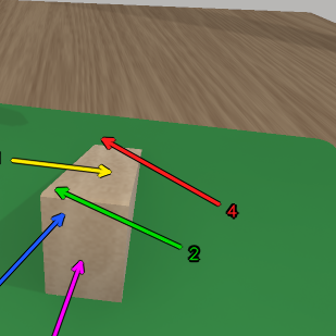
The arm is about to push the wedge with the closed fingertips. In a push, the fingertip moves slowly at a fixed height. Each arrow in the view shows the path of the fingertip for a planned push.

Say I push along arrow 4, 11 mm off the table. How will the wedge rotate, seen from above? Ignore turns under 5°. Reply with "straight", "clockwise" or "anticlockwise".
anticlockwise
